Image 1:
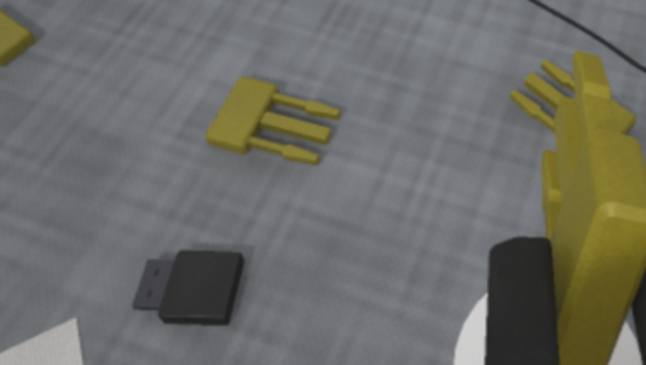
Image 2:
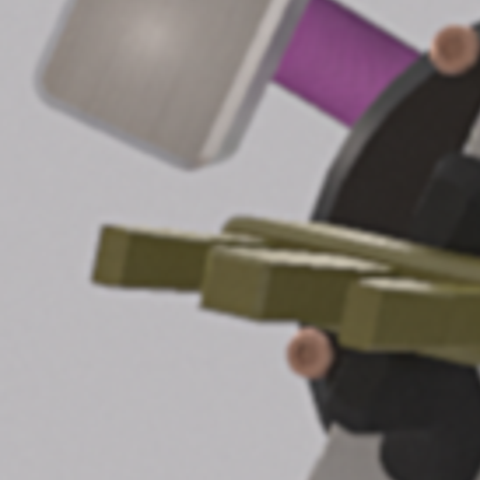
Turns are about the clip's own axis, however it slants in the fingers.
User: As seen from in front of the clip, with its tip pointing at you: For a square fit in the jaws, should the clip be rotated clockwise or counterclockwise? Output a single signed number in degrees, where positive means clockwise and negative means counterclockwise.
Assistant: 15
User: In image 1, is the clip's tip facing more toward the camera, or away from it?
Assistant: away
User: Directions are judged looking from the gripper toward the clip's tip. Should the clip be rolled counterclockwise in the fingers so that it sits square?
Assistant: yes
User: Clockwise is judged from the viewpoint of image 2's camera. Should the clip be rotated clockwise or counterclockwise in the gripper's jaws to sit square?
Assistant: clockwise
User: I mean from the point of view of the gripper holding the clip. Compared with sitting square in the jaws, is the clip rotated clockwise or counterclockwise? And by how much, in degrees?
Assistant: 15° clockwise
